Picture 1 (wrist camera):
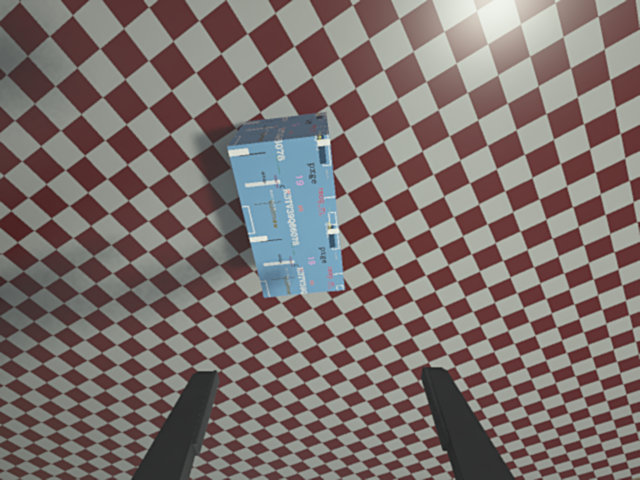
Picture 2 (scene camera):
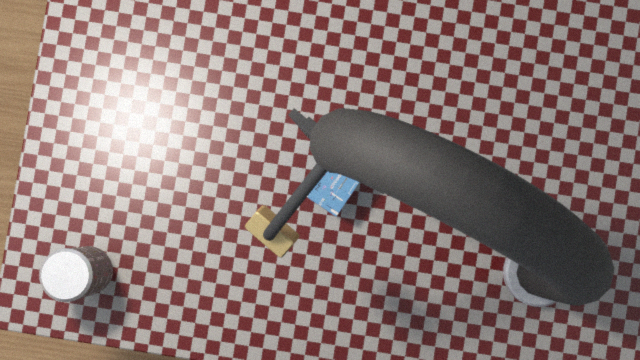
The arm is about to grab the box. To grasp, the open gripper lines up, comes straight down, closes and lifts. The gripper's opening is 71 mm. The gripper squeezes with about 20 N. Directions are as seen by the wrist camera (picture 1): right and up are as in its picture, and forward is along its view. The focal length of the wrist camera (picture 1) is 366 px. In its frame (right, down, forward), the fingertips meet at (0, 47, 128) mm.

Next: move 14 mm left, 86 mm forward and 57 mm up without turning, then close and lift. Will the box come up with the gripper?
Yes.

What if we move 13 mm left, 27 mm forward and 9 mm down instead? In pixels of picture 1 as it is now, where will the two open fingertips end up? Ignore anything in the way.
(206, 373) and (373, 370)
